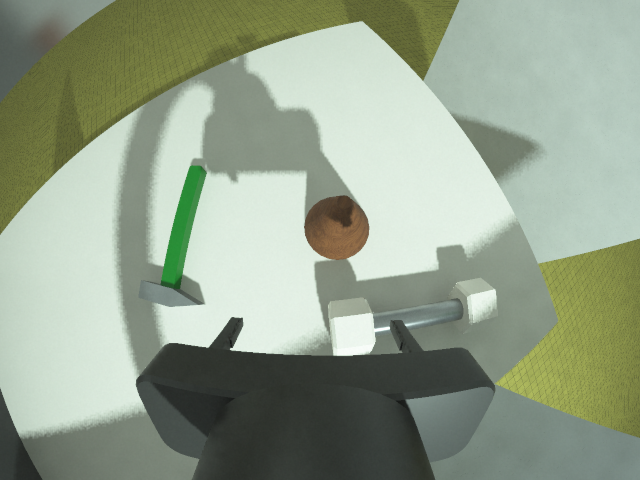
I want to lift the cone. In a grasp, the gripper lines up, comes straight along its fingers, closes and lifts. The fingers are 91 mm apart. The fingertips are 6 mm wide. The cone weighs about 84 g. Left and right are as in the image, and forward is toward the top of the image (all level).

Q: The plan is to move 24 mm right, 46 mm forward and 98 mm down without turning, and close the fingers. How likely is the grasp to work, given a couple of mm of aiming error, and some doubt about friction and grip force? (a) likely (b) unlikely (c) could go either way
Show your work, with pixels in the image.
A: Open fingertips: (294, 266) and (386, 267)
Their height above the table: 28 mm
Way in: clear.
Between the pads: nothing. They close 25 mm short of it.
Answer: b
